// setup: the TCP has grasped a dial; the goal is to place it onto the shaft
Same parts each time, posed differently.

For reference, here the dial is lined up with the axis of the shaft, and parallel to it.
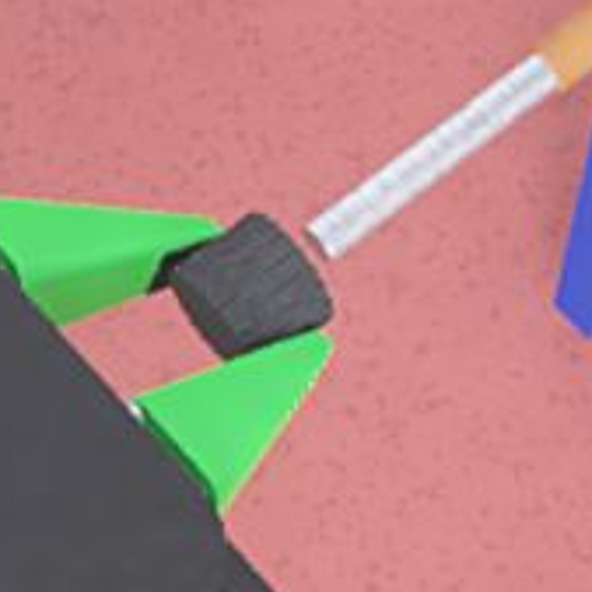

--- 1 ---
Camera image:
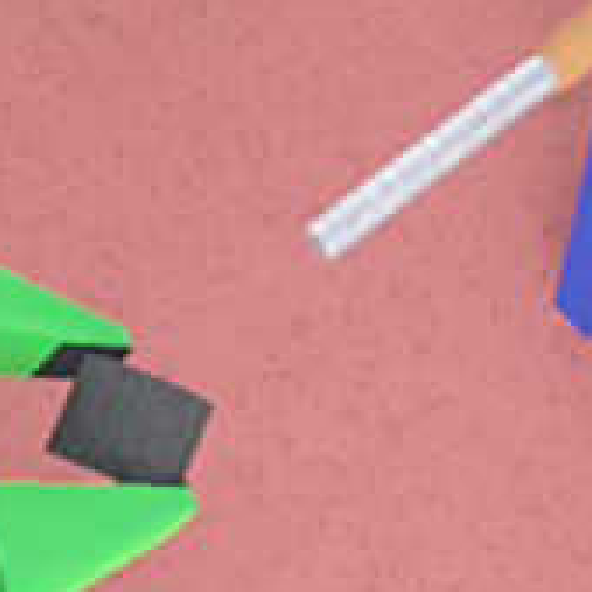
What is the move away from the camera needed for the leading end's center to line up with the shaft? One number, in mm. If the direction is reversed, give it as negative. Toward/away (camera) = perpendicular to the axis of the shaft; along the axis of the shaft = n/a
-1.7
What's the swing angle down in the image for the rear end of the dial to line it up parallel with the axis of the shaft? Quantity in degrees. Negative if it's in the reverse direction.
-30
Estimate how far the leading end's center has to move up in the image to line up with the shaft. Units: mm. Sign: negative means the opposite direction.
0.7
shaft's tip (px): (316, 245)

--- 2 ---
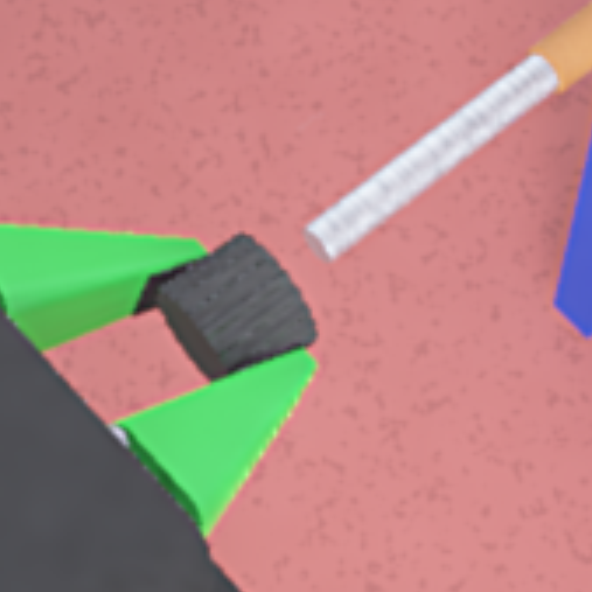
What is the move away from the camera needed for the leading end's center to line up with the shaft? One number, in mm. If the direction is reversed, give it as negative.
-2.9
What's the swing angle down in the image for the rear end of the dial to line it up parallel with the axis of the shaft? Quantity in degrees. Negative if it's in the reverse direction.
2
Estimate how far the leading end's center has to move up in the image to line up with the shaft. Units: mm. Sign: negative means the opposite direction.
1.4
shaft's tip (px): (316, 245)

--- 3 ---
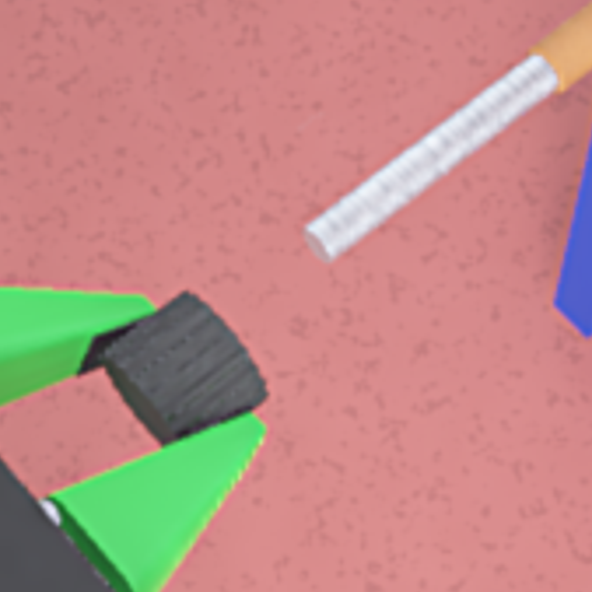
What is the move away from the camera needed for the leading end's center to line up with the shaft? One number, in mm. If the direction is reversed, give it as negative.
0.8
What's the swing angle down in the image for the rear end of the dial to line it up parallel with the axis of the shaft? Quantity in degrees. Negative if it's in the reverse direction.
0
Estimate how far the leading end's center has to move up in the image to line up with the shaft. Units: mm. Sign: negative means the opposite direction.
3.7
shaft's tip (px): (316, 245)

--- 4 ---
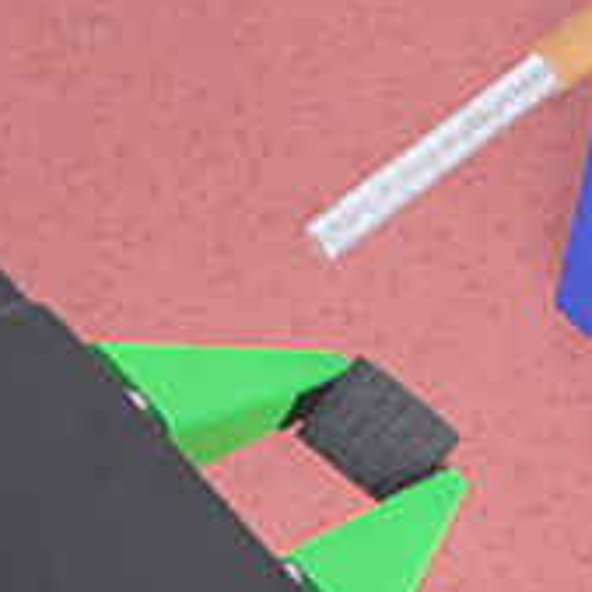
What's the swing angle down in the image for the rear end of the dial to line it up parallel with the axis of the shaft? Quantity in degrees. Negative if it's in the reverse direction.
-12
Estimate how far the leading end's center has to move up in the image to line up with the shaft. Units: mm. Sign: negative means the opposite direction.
28.9
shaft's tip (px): (316, 245)

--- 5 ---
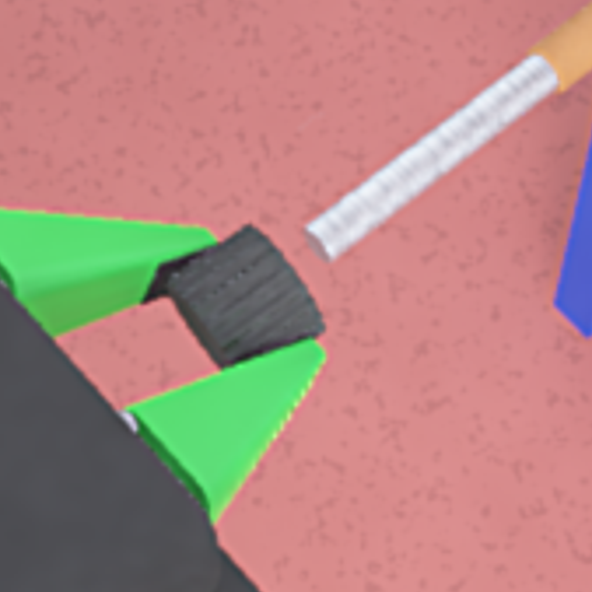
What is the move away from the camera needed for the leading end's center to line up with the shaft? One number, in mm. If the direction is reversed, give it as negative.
-2.3
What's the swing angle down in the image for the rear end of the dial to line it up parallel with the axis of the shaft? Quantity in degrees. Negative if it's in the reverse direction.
2
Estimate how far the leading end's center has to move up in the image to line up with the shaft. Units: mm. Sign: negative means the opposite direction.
1.1
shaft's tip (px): (316, 245)
